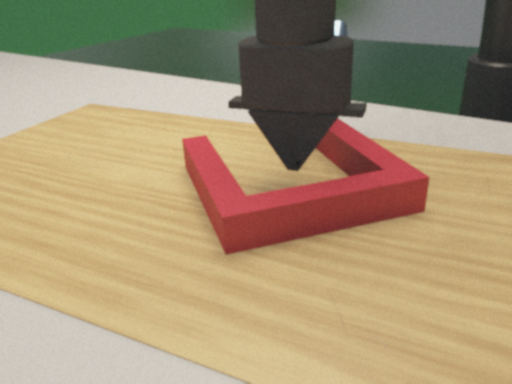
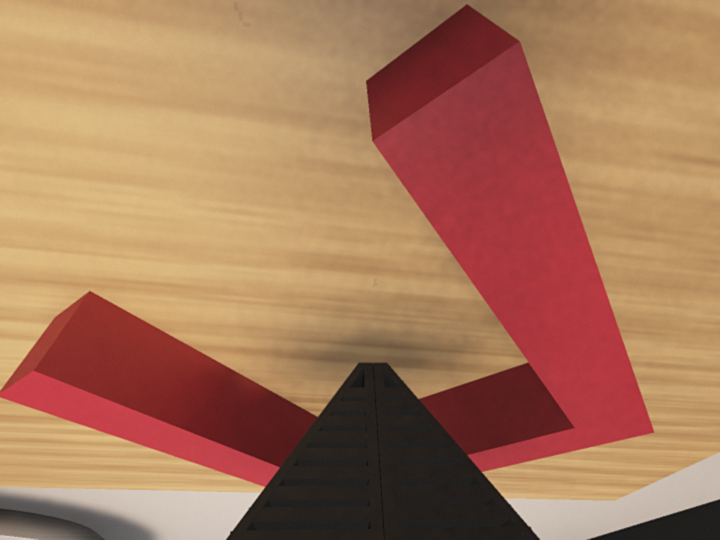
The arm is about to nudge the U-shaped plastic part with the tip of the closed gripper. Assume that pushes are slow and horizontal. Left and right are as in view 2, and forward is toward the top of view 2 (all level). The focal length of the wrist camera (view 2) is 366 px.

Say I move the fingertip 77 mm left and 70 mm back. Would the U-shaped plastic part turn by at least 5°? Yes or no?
Yes

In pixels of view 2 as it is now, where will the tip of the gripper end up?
(194, 461)

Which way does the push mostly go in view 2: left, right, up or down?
left

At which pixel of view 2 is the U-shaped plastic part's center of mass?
(388, 395)

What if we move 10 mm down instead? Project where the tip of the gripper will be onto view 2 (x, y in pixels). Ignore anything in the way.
(369, 349)

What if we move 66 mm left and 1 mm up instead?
(160, 382)
